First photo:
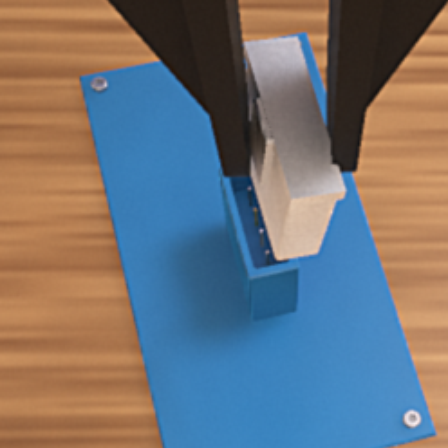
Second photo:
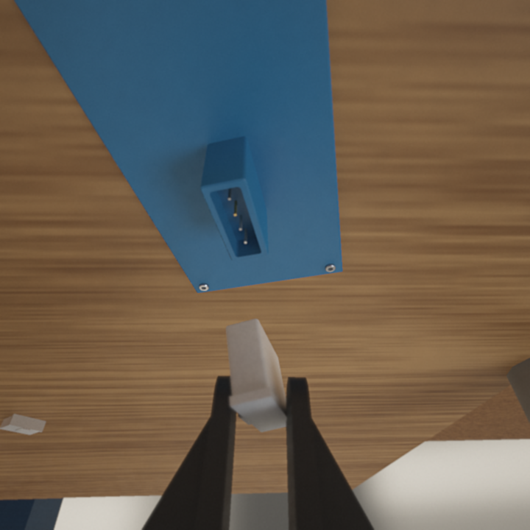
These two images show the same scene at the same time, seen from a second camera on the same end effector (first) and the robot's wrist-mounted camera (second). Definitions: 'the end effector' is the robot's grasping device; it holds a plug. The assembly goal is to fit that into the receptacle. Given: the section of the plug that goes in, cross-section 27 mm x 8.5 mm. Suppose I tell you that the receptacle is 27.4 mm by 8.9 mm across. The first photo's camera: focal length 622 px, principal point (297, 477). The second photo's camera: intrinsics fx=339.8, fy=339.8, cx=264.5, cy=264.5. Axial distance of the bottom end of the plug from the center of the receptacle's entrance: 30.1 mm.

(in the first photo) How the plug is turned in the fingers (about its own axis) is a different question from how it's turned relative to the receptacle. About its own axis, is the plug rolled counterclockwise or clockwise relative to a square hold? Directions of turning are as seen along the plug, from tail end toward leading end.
counterclockwise
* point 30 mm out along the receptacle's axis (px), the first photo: (252, 119)
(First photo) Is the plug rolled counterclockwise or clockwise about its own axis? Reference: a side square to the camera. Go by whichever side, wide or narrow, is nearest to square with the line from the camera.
counterclockwise
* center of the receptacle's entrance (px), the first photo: (258, 216)
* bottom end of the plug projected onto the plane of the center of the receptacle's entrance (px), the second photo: (254, 261)
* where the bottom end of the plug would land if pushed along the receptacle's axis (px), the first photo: (279, 277)
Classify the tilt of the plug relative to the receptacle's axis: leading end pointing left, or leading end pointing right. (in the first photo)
left
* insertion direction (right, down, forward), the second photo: [-0.02, -0.76, 0.65]
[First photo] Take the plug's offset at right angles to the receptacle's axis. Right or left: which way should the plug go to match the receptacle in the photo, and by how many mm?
Left, 4.5 mm
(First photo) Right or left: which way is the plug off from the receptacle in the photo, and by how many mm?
Right, 4.5 mm
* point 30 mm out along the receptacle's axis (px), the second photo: (234, 310)
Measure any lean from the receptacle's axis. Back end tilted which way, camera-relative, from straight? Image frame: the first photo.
Toward the camera.
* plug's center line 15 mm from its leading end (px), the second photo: (262, 397)
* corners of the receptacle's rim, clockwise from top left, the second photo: (208, 192), (240, 186), (262, 253), (235, 257)
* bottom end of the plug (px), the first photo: (278, 193)
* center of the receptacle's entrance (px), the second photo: (237, 225)
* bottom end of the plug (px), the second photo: (254, 343)
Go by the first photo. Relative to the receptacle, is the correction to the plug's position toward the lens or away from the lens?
Away from the lens
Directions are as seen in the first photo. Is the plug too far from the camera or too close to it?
Too close to the camera, by 16.6 mm.
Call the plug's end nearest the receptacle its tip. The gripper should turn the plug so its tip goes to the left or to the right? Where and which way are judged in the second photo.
So the tip goes to the right.
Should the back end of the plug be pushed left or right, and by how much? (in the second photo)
Left, 8°
